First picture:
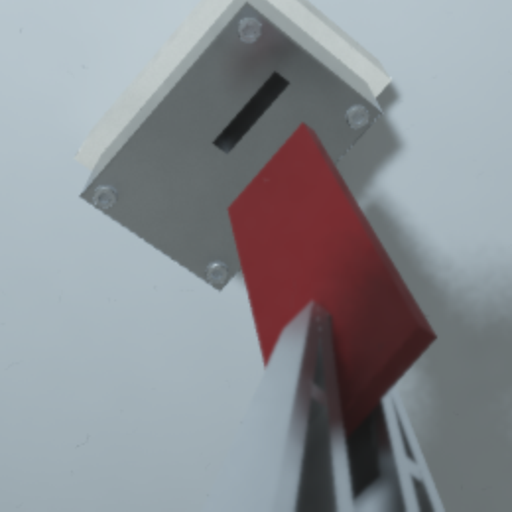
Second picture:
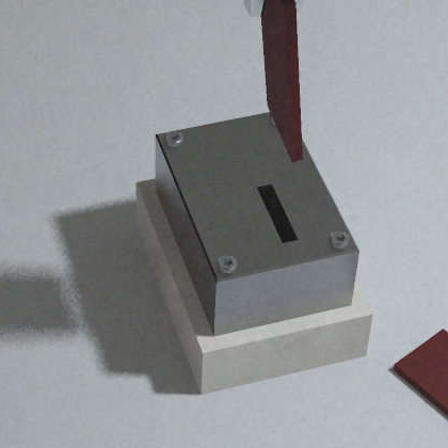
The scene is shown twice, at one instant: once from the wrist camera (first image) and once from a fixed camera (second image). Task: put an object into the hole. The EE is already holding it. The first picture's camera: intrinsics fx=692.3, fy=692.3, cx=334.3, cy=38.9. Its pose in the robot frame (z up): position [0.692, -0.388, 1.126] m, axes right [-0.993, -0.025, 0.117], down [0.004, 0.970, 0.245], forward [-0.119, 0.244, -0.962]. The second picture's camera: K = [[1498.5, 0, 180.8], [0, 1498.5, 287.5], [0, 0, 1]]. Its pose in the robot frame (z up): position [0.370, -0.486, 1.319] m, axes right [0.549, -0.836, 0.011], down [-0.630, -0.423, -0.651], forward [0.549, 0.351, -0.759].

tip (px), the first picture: [270, 169]
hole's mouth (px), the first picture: [251, 113]
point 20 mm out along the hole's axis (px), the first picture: [251, 140]
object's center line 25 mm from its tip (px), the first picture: [293, 226]
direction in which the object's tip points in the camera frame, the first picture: [-0.26, -0.27, 0.93]
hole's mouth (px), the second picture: [277, 213]
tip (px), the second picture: [284, 132]
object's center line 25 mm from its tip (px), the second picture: [281, 80]
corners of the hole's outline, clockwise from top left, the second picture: [256, 187], [271, 184], [298, 239], [282, 243]
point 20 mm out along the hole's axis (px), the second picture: [280, 172]
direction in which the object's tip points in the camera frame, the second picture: [0.09, 0.56, 0.82]
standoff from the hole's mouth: 43 mm
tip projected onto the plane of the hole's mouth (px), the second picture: [276, 223]
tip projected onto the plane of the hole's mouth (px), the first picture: [266, 104]
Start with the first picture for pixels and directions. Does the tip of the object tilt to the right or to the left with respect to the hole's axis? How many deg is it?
left, 8°
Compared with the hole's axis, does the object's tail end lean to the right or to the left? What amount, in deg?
right, 8°
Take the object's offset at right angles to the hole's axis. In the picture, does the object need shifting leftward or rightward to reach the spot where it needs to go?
It needs shifting leftward.
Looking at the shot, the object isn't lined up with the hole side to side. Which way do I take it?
Left
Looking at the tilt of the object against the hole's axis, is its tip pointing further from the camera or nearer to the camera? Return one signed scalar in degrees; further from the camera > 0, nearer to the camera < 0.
-2
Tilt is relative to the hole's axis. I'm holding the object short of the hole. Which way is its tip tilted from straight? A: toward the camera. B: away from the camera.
A
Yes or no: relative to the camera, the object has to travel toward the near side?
No
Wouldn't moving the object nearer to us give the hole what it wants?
No
